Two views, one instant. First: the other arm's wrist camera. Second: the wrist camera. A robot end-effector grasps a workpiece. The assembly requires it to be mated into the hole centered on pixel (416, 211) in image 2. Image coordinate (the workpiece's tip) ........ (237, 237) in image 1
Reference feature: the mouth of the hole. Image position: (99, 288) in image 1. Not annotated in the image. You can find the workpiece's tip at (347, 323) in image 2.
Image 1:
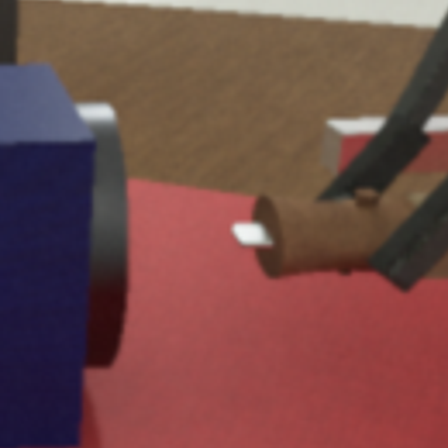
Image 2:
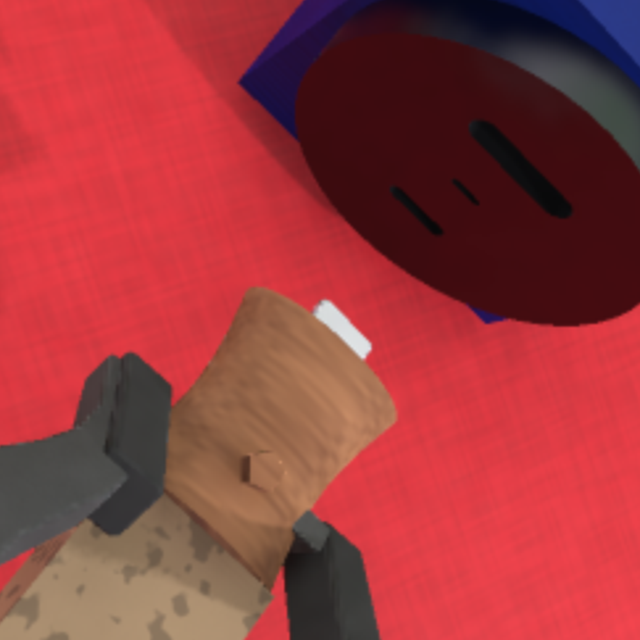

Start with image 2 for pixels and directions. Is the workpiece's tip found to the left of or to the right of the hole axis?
Right
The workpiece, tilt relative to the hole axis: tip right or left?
Right
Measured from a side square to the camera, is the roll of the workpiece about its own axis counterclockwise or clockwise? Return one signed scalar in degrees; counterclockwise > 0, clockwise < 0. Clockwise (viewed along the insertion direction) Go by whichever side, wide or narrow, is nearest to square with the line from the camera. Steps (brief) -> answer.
Across its tip, its midline runs from (323, 299) to (370, 346)
Square to the camera, that would run from (319, 302) to (374, 343)
So it's rolled about 18° clockwise
Answer: -18
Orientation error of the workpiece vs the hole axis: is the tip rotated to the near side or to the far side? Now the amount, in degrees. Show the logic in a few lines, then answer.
If it were straight, the workpiece would be seen about 64° from end-on
It's seen about 63° from end-on
Its tail end leans 64 - 63 = 1° to the near side, so its tip points to the far side
Answer: Far side, 1°
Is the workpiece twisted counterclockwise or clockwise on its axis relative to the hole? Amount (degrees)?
Counterclockwise, 1°
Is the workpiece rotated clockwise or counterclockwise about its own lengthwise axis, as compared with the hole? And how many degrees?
Counterclockwise, 1°
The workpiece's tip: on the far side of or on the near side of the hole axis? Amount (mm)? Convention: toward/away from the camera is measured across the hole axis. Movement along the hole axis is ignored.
Near side, 13.9 mm
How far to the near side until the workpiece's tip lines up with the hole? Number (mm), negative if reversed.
-13.9
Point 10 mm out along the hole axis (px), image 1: (142, 286)
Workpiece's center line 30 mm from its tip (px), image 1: (369, 235)
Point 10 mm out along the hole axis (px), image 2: (385, 256)
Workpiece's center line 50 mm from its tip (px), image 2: (130, 605)
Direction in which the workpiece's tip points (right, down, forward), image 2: [0.60, -0.72, 0.35]
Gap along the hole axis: 30.1 mm
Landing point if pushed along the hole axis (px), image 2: (450, 173)
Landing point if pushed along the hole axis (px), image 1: (105, 240)
